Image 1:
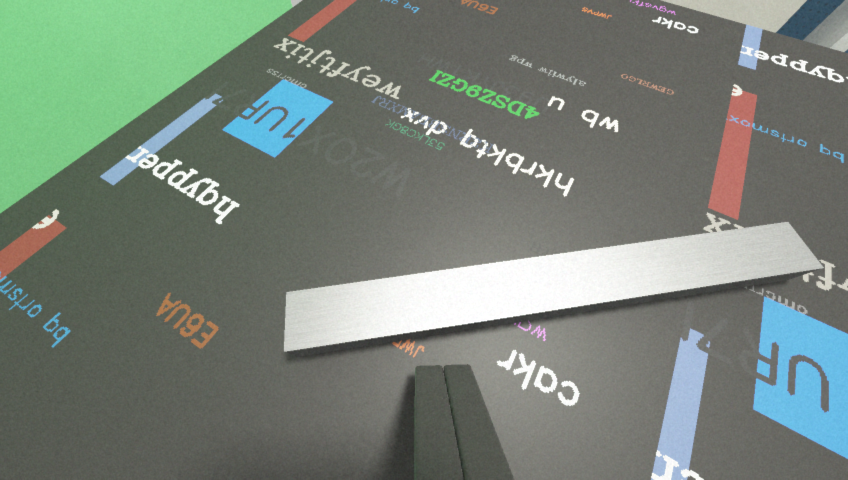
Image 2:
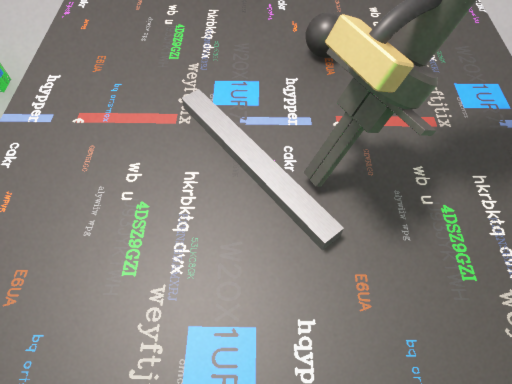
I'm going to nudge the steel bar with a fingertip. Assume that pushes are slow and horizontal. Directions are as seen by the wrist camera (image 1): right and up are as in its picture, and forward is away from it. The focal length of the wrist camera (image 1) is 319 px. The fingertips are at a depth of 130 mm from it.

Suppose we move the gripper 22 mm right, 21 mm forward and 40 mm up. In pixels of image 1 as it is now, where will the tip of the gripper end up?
[487, 272]

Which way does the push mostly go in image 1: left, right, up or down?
up

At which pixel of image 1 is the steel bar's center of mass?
[556, 285]

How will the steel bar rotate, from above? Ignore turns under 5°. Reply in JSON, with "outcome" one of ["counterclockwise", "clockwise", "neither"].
{"outcome": "clockwise"}
